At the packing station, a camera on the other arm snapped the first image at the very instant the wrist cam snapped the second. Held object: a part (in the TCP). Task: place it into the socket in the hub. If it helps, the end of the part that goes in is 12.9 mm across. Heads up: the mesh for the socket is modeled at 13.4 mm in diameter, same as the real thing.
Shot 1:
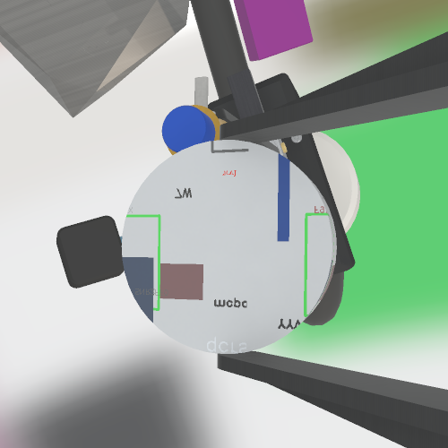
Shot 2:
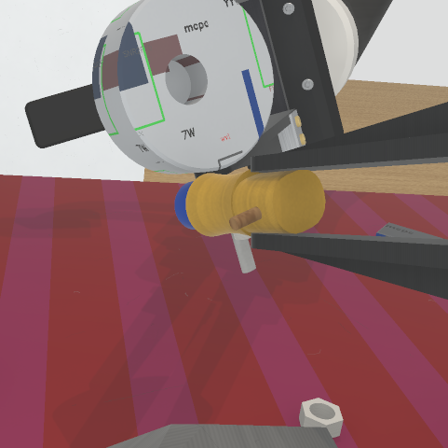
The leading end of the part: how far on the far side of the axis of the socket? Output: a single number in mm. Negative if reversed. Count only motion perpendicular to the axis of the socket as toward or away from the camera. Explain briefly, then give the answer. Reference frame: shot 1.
Shot 1: tip at (183,128), socket at (215,249)
Shot 2: tip at (193,205), socket at (186,79)
Let g be the gap along the axis, d the offset away from shot 1's camera, and s the offset downward in shot 1
s ≈ -27.6 mm
In shot 1 it looks -8.2 mm out along the axis: 0.24 g - 0.91 d - 0.33 s = -8.2
In shot 2 it looks -7.2 mm out along the axis: 0.56 g - 0.78 d - 0.27 s = -7.2
Solving: g = 0.5 mm, d = 19.2 mm
Final answer: 19.2
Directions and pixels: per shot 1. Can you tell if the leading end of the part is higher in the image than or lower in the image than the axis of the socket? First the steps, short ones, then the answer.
Tip at (183,128), socket at (215,249)
Gap along the axis ≈ 0.4 mm
Pushed straight in, it lands at (183,128)
Its miss has a component of 105.0 px up in the image
Scale that way ≈ 3.8 px/mm
Offset = 105.0 / 3.8 = 27.6 mm
Final answer: Higher
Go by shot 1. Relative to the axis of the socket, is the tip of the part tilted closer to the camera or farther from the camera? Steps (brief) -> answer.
Tip at (183,128)
20 mm back along its center line: (204,141)
If it were straight, that would be at (202,140)
The difference has a component of 2.2 px closer to the camera
At about 3.24 px/mm, that's 2.2 / 3.24 = 0.7 mm
Its back end leans asin(0.7 / 20) = 2° that way, so its tip points farther from the camera
Final answer: Farther
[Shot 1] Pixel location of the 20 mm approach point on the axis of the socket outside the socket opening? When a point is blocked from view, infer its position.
(231,249)
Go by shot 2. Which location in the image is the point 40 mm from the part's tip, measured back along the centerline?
(298,201)
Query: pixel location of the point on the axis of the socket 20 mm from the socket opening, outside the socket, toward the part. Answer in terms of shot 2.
(231,66)
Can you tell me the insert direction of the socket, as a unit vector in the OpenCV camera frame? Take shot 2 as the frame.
[-0.50, 0.00, 0.87]
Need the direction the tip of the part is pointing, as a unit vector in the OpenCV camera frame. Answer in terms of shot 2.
[-0.52, 0.02, 0.85]
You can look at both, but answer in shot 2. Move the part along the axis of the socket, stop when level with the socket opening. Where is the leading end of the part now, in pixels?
(192,205)
